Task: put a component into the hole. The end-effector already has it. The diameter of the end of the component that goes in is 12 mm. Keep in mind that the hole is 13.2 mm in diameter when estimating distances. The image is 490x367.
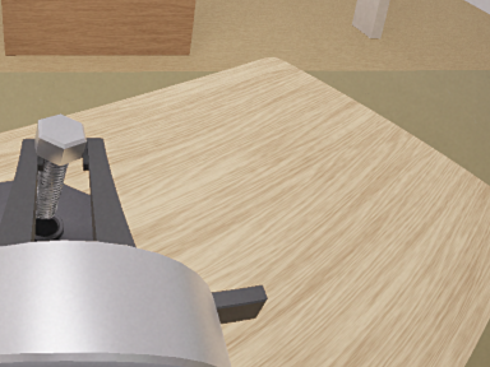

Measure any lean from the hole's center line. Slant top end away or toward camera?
away
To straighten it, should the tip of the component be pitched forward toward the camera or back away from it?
The tip should be pitched forward toward the camera.
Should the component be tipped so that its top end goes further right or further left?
left
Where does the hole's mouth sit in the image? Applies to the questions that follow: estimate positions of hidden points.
(44, 225)
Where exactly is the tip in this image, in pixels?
(43, 210)
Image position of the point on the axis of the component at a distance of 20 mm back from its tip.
(50, 181)
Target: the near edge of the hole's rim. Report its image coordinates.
(44, 235)
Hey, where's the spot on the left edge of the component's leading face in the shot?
(30, 209)
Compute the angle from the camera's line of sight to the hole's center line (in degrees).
42
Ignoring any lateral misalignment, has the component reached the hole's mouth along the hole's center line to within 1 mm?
no
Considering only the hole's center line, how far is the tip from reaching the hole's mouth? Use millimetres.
10.2 mm
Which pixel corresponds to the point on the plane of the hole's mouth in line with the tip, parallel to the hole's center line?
(43, 224)
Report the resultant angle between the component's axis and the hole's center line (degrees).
11
